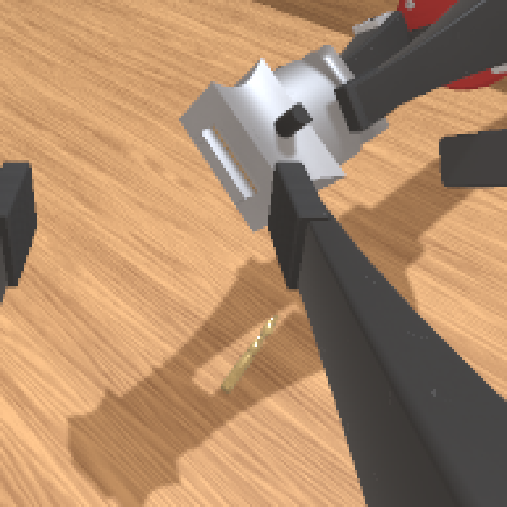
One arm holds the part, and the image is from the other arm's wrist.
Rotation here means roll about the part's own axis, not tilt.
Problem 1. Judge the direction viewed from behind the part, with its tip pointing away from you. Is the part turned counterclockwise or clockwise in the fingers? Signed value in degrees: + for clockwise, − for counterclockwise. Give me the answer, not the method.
19.0
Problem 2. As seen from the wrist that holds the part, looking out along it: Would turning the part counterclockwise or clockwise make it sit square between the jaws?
counterclockwise
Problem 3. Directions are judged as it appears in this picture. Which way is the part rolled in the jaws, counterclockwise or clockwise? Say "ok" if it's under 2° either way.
counterclockwise
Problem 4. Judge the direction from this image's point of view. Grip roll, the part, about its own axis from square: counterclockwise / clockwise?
counterclockwise
